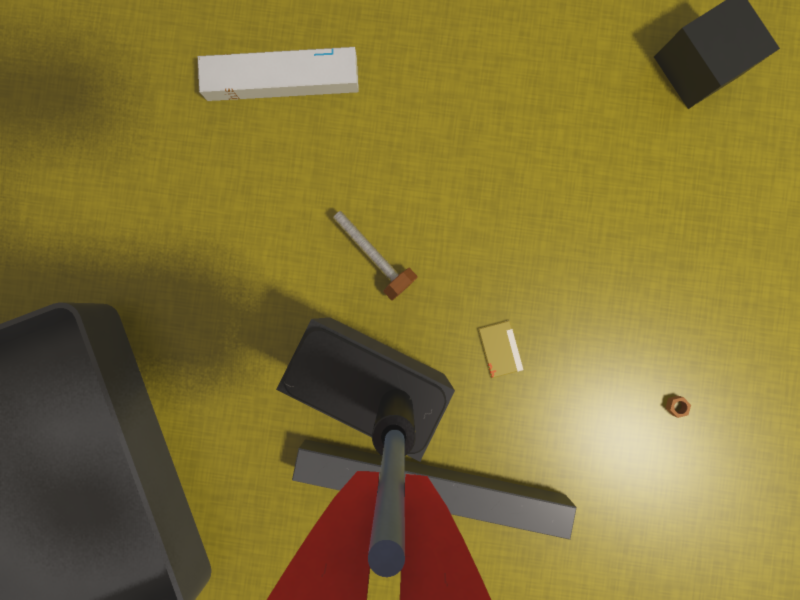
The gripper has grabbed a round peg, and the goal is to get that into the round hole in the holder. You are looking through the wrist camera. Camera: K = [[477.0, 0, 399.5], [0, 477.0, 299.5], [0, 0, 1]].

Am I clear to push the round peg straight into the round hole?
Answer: Yes. It's lined up and straight, so push it straight in.
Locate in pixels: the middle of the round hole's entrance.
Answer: [393, 437]
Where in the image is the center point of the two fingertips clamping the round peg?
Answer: [391, 481]
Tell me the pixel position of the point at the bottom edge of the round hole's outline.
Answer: [393, 449]
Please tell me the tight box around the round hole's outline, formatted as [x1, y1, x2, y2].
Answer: [381, 424, 406, 449]
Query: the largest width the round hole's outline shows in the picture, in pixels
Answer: 25
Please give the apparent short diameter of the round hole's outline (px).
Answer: 25
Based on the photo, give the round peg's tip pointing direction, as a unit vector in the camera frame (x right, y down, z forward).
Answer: [0.01, 0.02, 1.00]
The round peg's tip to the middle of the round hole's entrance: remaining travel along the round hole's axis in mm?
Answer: Hard to tell when looking along the axis: about 0 to 5 mm. A look from the side would settle it.
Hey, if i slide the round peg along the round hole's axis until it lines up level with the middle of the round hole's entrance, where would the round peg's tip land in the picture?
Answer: [394, 437]
